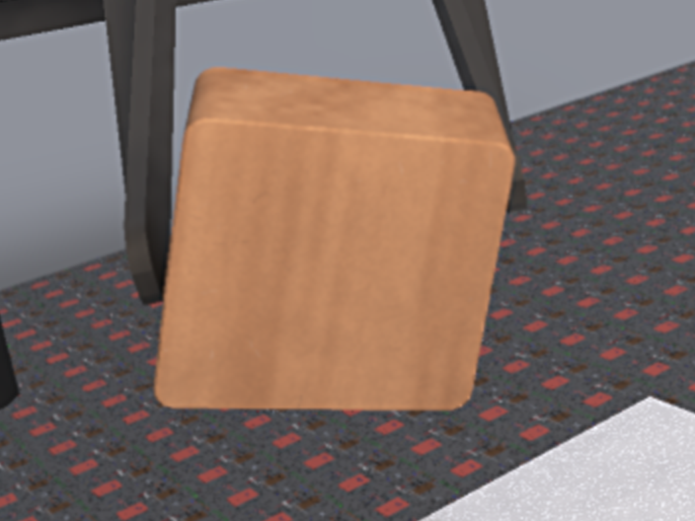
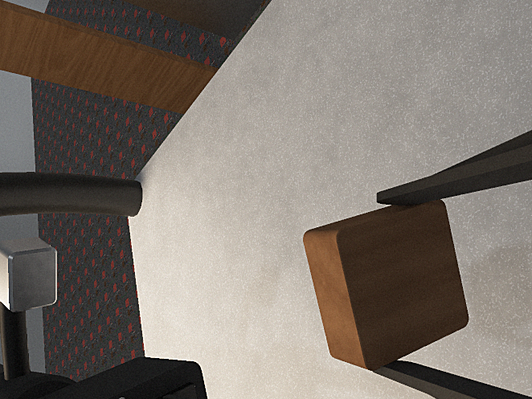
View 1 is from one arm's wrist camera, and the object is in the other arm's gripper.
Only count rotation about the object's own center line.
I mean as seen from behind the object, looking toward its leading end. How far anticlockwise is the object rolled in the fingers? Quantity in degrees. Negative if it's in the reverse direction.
+19
